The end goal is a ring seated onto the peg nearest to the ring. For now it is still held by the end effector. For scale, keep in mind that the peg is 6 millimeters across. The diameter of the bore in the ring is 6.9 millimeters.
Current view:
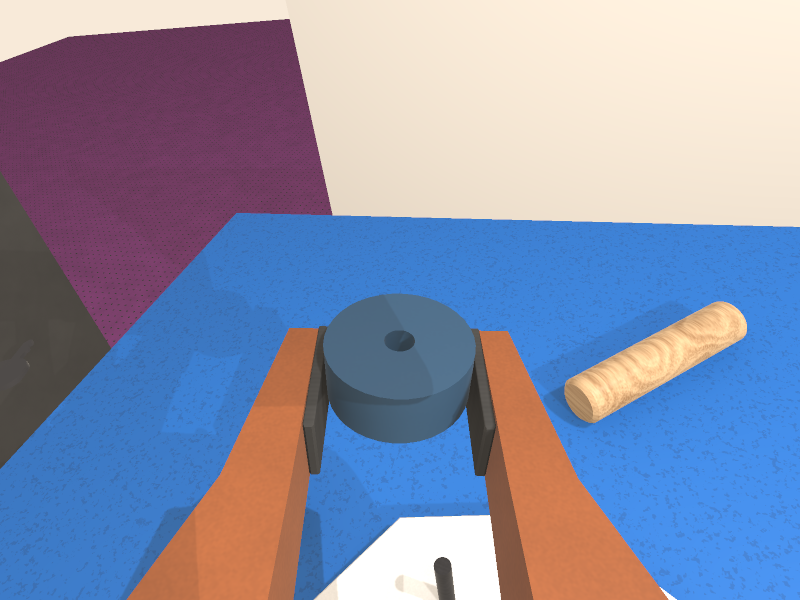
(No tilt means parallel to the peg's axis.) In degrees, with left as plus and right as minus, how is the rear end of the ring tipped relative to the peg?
-8°
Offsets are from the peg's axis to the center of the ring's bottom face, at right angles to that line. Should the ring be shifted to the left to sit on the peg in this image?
No
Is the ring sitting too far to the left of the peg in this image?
Yes
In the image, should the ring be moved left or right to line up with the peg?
Right
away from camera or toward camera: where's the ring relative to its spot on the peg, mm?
away from camera, 3 mm
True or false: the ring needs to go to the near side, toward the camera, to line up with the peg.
True
